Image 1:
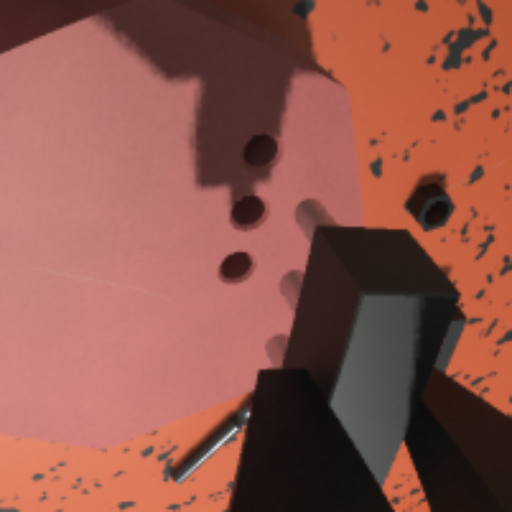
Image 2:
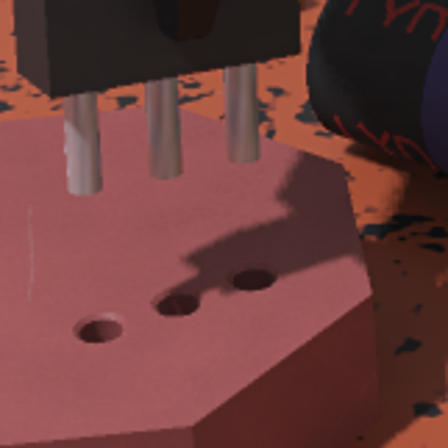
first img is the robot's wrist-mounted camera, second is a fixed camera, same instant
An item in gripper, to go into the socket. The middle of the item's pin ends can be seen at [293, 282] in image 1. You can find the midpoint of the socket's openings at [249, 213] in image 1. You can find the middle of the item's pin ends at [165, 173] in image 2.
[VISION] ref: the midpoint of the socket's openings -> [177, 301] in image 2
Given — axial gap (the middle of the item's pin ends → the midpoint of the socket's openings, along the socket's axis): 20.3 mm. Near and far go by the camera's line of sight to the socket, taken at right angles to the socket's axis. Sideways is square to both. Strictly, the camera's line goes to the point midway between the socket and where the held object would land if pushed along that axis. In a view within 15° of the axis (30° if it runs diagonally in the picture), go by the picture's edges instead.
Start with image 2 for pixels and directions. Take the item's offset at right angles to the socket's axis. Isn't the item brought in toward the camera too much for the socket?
No
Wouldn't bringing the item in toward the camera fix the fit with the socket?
Yes
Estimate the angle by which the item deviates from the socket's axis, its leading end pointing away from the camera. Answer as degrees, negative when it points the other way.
-9
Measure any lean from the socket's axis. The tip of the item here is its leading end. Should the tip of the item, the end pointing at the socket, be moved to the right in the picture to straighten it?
Yes
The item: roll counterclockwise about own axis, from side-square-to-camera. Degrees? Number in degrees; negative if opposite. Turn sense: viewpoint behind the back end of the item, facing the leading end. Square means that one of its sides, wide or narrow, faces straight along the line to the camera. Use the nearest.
+22
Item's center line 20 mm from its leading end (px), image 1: [339, 365]
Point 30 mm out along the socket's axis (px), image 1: [325, 329]
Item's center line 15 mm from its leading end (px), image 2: [160, 71]
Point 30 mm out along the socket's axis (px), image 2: [156, 117]
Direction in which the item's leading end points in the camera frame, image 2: [0.05, 0.97, 0.25]
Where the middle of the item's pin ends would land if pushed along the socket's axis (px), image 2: [179, 296]
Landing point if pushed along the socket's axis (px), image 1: [244, 209]
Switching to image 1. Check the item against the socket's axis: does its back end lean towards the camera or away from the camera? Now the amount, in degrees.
Towards, 10°
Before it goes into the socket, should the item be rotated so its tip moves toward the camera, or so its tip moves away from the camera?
It should be rotated so its tip moves toward the camera.
